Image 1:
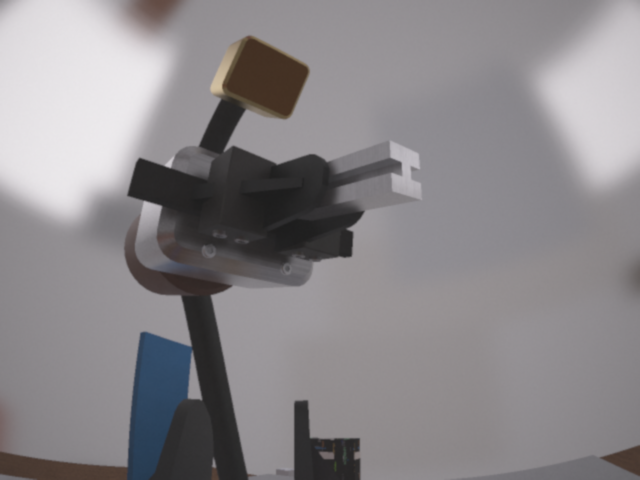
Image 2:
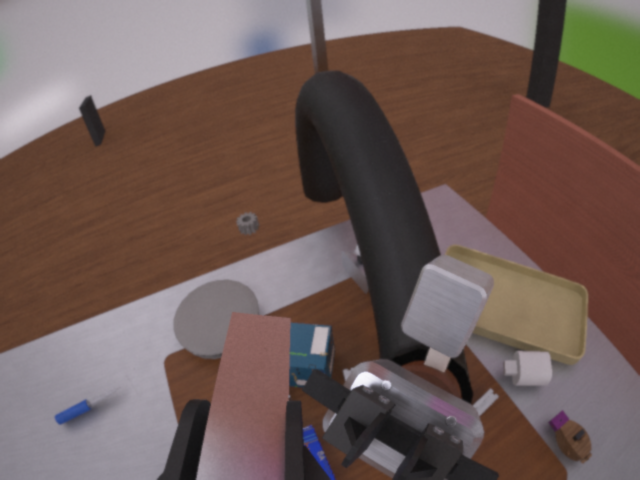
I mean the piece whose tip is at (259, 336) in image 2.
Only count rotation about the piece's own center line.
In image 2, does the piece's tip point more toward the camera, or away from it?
Away

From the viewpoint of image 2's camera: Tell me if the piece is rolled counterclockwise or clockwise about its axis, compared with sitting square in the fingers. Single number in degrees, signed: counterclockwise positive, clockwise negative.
-9
